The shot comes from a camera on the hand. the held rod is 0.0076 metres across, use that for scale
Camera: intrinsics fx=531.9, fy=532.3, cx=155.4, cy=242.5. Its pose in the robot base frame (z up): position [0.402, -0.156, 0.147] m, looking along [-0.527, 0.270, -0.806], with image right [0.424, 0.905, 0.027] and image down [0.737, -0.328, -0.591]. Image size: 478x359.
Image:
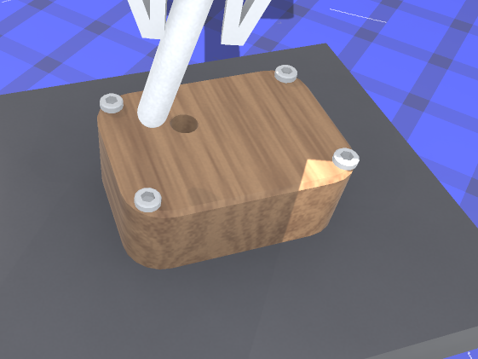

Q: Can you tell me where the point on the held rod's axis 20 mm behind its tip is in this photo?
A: (172, 57)
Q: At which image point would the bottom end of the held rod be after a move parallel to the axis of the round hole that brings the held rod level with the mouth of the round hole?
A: (148, 154)
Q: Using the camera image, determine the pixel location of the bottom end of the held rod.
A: (148, 123)
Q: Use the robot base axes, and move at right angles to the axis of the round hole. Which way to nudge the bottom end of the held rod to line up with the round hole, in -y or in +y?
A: +y
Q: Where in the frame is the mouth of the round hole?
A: (184, 122)
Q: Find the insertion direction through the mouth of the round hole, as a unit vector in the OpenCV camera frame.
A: [-0.03, 0.59, 0.81]
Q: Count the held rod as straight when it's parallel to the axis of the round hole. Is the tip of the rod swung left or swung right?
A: It's swung left.
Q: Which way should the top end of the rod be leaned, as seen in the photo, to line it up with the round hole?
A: Left
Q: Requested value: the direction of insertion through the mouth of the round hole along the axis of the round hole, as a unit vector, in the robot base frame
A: [0.00, 0.00, -1.00]
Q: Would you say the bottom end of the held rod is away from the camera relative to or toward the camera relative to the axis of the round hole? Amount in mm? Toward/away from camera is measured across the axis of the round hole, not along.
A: Toward, 13.3 mm
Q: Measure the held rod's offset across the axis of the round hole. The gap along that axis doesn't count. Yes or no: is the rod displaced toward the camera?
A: Yes
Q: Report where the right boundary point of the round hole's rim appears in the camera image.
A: (198, 123)
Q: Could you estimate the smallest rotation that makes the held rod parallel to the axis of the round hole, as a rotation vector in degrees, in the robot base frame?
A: [13, -7, 0]
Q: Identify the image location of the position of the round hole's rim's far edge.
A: (184, 113)
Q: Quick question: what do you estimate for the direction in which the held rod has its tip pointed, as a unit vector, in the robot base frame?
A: [-0.12, -0.22, -0.97]
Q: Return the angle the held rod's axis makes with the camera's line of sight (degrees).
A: 50°
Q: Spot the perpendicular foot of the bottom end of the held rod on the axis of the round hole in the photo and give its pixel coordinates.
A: (187, 91)
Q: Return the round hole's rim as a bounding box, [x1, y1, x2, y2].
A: [170, 113, 198, 132]
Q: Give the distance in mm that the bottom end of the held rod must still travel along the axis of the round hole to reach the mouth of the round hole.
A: 10.8 mm
